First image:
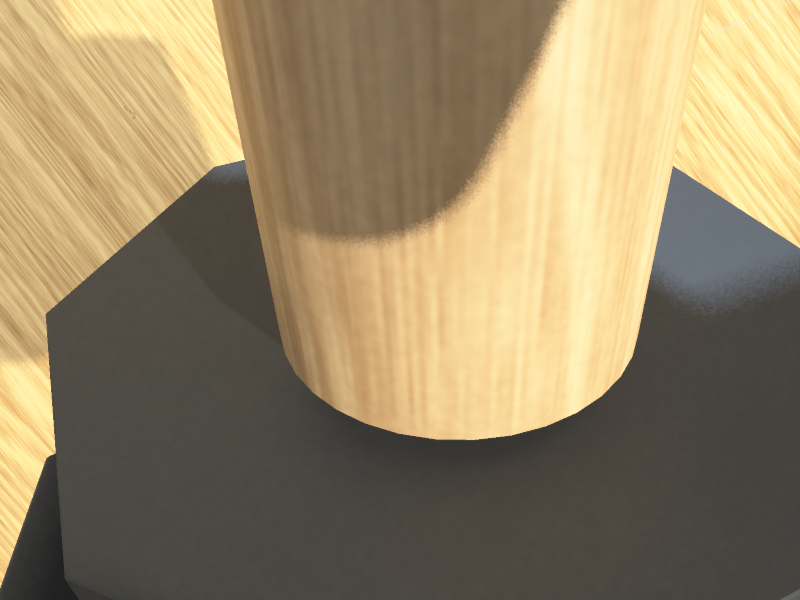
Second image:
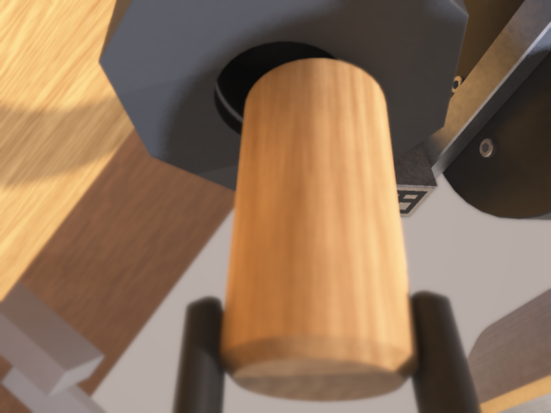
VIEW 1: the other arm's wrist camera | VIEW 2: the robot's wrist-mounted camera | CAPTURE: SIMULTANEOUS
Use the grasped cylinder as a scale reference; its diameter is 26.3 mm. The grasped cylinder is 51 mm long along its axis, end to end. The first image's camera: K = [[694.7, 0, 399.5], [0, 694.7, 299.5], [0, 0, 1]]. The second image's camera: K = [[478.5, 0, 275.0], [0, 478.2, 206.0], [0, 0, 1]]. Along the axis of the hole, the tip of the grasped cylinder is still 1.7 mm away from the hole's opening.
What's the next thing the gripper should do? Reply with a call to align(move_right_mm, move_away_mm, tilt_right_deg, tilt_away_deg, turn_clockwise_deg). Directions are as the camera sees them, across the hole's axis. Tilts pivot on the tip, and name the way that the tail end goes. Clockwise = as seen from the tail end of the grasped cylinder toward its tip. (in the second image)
align(-5.8, -1.0, 3, 0, 0)
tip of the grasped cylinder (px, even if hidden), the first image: (455, 325)
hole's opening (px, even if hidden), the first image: (437, 294)
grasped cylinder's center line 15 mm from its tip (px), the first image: (454, 145)
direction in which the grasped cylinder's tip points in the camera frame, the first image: [0.05, 0.79, 0.61]
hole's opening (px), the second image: (283, 99)
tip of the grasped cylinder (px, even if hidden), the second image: (314, 107)
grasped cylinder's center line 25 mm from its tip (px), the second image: (315, 217)
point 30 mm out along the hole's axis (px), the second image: (287, 234)
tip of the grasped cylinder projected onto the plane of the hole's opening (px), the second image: (313, 101)
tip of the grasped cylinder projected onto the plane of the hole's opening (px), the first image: (455, 341)
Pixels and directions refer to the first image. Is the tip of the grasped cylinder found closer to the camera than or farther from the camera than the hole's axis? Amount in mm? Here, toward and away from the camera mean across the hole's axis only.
5.7 mm closer
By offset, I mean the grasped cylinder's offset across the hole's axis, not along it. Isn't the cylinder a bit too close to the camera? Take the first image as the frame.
Yes
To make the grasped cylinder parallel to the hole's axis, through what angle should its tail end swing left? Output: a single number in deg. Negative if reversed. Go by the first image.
-1.0
